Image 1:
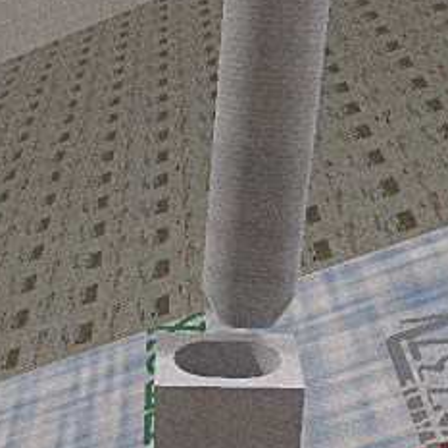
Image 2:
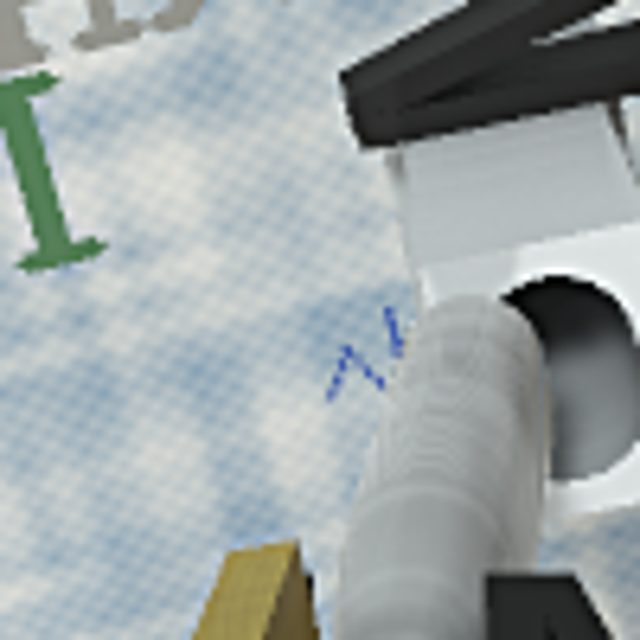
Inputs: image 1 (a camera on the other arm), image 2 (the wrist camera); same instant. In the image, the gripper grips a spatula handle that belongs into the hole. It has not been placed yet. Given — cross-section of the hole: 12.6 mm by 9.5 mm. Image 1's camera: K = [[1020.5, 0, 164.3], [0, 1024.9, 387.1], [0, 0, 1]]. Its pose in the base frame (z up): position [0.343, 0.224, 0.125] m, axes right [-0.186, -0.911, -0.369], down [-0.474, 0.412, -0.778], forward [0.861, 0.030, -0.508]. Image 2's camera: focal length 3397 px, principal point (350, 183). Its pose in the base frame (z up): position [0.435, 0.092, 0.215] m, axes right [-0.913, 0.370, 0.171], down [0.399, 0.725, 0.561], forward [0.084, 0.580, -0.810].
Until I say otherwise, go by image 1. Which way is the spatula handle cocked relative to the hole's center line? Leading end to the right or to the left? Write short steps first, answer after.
Leading end at (246, 322)
30 mm back along its center line: (271, 57)
If it were straight, that would be at (259, 61)
The difference has a component of 12.3 px to the right
At about 9.44 px/mm, that's 12.3 / 9.44 = 1.3 mm
Its back end leans asin(1.3 / 30) = 2° that way, so its leading end points to the left
=> Left

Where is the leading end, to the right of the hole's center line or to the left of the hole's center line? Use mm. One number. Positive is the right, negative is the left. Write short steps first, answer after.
Leading end at (246, 322), hole at (227, 358)
Gap along the axis ≈ 2.6 mm
Pushed straight in, it lands at (245, 342)
Its miss has a component of 17.3 px to the right
Scale that way ≈ 8.46 px/mm
Offset = 17.3 / 8.46 = 2.0 mm
=> 2.0

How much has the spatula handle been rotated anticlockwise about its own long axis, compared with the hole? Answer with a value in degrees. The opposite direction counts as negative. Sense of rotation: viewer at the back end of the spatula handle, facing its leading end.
1

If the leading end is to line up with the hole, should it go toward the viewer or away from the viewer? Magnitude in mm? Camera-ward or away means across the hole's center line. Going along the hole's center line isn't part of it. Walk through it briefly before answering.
Image 1: leading end at (246, 322), hole at (227, 358)
Image 2: leading end at (481, 371), hole at (562, 379)
Let g be the gap along the axis, d the offset away from image 1's camera, and s the offset to the right in image 1
s ≈ 2.0 mm
In image 1 it looks 4.4 mm out along the axis: 0.89 g + 0.46 d = 4.4
In image 2 it looks -4.3 mm across the axis (right is positive): -0.99 d + 0.11 s = -4.3
Solving: g = 2.6 mm, d = 4.6 mm
=> Toward, 4.6 mm

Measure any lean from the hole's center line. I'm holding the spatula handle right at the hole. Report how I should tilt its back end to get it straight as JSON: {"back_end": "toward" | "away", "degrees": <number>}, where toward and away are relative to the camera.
{"back_end": "toward", "degrees": 6}

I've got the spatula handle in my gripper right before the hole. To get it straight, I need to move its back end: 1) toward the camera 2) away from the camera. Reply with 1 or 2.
1

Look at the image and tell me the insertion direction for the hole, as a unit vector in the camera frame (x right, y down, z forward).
[-0.01, 0.88, 0.48]

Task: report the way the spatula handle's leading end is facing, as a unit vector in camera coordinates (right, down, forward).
[-0.06, 0.92, 0.39]

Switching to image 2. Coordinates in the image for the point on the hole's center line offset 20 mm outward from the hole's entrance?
(591, 493)

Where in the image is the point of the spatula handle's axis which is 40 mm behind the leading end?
(430, 606)

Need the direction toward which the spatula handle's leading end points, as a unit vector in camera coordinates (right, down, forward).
[0.10, -0.21, 0.97]

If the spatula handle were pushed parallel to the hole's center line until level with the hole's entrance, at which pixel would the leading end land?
(479, 357)
